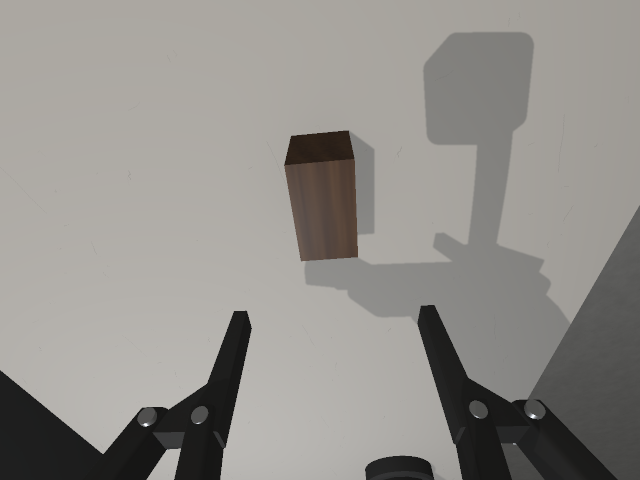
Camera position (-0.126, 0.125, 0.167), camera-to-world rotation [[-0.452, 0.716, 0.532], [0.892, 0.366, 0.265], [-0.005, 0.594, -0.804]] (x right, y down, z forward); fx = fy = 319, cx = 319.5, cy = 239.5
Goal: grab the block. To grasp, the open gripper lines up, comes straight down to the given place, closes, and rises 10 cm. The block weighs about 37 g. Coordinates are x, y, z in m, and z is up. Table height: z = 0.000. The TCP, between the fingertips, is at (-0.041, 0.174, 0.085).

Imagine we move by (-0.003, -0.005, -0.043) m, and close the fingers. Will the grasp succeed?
No
